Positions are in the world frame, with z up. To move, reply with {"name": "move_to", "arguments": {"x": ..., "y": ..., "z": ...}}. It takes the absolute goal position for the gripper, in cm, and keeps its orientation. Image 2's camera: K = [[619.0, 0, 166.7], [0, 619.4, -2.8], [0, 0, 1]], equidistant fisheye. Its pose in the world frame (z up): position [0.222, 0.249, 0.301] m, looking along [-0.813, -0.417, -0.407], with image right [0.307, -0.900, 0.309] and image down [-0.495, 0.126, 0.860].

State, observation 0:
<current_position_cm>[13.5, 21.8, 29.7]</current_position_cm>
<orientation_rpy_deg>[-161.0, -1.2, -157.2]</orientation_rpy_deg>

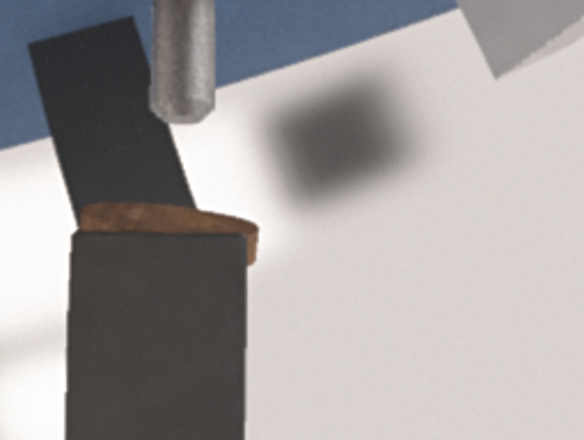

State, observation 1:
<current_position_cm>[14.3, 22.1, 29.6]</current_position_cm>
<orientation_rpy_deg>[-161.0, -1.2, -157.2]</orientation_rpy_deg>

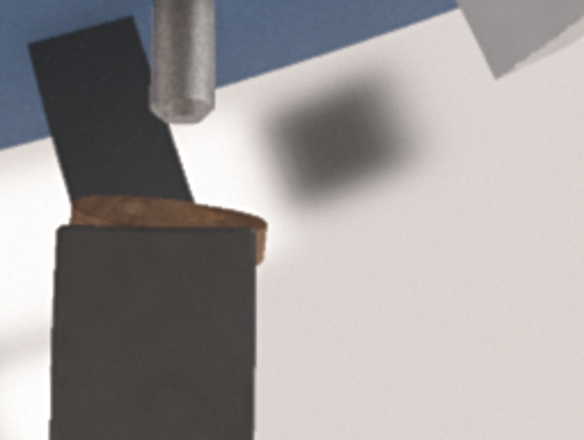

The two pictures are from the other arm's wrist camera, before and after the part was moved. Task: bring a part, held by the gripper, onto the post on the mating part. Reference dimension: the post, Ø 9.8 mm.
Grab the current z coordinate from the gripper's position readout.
29.6 cm
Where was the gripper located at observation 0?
[13.5, 21.8, 29.7]
